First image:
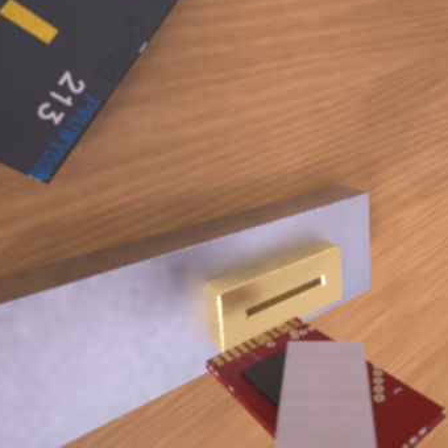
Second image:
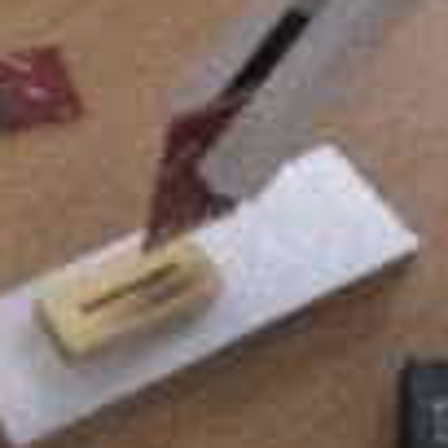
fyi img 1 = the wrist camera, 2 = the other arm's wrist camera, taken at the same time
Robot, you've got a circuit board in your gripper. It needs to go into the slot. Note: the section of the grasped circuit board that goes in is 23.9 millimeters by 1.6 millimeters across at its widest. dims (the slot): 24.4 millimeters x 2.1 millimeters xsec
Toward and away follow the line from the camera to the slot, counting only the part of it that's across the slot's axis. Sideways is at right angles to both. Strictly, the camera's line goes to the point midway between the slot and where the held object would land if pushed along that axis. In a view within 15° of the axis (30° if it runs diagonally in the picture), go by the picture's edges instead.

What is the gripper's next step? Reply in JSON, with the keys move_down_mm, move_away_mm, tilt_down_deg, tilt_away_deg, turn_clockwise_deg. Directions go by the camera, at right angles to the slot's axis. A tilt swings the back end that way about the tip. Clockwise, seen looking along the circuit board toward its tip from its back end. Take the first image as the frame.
{"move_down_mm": -12.6, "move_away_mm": 8.8, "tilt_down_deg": 2, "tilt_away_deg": 2, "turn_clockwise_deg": 0}
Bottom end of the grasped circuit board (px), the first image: (253, 340)
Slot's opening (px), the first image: (288, 296)
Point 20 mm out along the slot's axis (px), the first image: (338, 328)
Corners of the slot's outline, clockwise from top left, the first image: (247, 310), (323, 277), (323, 284), (247, 318)
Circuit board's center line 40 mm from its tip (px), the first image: (383, 440)
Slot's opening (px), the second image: (129, 286)
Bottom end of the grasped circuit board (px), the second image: (189, 231)
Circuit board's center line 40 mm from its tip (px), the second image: (221, 112)
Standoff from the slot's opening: 0.8 cm
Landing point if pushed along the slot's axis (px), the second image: (184, 253)
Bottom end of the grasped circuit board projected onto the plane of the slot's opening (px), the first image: (236, 325)
